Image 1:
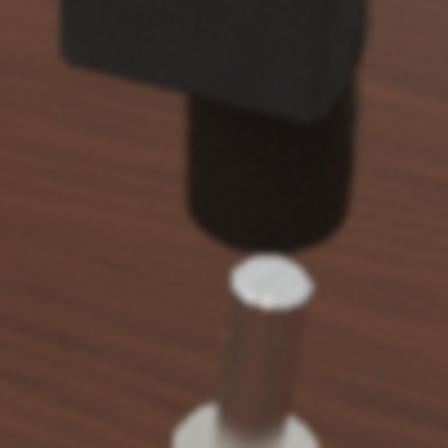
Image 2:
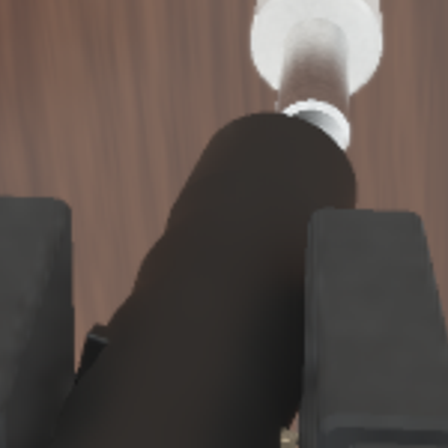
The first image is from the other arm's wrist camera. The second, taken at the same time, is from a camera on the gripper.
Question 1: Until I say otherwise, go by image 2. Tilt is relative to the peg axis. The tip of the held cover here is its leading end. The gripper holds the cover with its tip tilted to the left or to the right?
The tip is tilted to the right.
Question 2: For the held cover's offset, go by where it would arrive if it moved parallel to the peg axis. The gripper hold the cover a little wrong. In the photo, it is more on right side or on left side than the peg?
Left side
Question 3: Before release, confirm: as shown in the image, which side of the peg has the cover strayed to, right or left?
Left
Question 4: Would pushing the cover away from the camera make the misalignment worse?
No
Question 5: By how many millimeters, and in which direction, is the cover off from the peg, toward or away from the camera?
0.6 mm toward the camera
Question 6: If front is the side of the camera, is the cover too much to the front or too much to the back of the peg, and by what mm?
Too much to the front, 0.6 mm.
